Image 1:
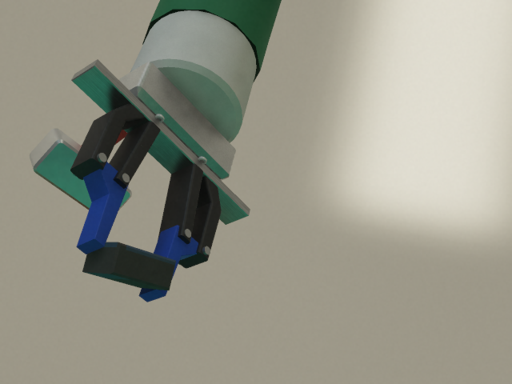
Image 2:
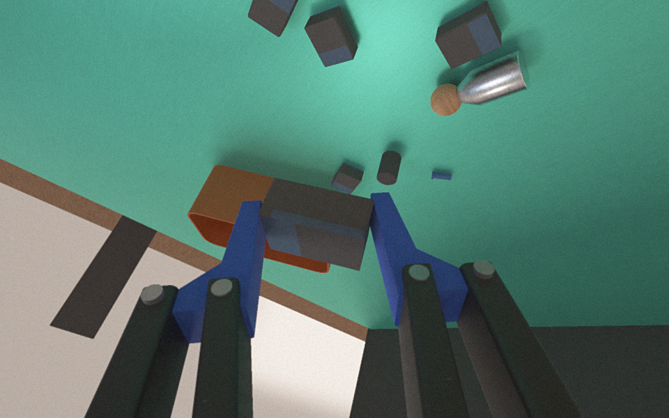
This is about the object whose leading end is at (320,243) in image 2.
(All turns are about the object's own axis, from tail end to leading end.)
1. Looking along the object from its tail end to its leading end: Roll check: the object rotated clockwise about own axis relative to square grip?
Yes
